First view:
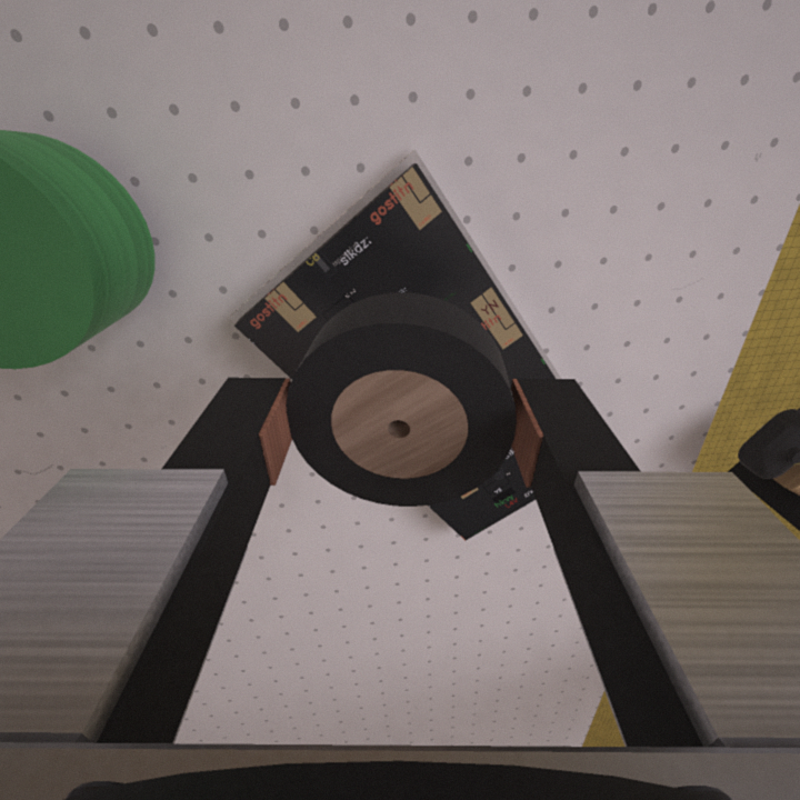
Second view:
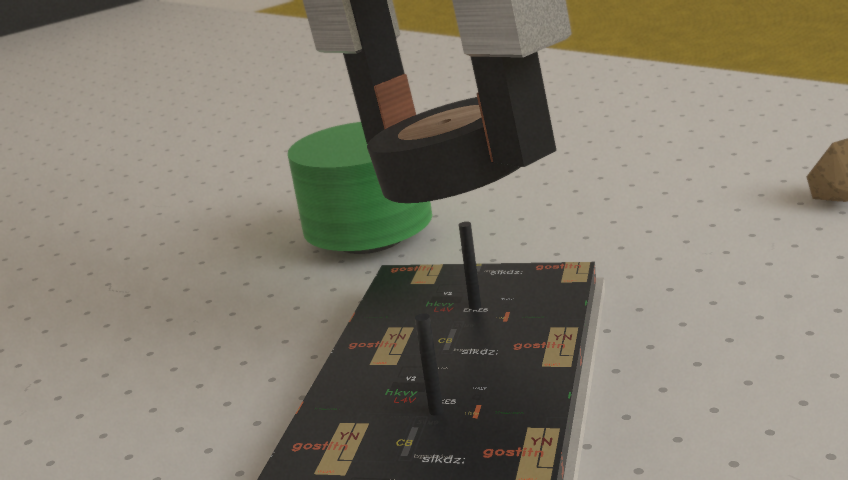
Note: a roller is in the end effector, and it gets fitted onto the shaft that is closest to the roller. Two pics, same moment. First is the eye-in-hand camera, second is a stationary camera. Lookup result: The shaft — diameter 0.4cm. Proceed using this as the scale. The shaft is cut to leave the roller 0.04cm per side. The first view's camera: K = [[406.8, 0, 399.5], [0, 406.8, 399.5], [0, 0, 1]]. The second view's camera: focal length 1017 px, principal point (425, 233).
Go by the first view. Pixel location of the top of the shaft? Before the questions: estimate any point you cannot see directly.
(394, 356)

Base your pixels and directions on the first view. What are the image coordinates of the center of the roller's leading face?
(404, 387)

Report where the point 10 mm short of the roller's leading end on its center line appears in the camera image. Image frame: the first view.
(401, 412)

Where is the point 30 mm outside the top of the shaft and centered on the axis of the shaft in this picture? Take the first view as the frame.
(405, 412)

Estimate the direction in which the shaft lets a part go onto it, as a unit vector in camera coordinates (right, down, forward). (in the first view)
[-0.09, -0.50, 0.86]

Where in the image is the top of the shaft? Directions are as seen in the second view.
(464, 224)

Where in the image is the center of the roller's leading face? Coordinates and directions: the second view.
(459, 172)

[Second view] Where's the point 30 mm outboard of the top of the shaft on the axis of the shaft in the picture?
(453, 132)

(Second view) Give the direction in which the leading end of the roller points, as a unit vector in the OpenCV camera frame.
[0.30, 0.90, 0.31]

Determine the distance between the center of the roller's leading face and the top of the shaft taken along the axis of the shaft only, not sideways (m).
0.0178

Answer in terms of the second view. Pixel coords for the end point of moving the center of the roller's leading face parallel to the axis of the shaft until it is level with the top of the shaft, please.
(465, 225)

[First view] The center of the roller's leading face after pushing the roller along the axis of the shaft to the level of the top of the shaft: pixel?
(397, 357)

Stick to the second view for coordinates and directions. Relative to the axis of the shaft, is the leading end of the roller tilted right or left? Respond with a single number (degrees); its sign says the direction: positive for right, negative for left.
10

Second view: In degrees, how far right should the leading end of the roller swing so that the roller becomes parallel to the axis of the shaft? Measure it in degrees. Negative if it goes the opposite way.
-10

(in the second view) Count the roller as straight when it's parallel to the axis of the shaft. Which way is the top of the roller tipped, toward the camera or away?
away

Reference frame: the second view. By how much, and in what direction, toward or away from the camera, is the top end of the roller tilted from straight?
5° away from the camera

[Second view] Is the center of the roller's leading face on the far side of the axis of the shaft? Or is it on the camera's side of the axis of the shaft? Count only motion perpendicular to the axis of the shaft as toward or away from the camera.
Camera's side

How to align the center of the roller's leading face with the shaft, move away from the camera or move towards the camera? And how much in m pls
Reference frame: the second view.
0.0011 m away

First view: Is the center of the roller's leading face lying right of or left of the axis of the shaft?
Right
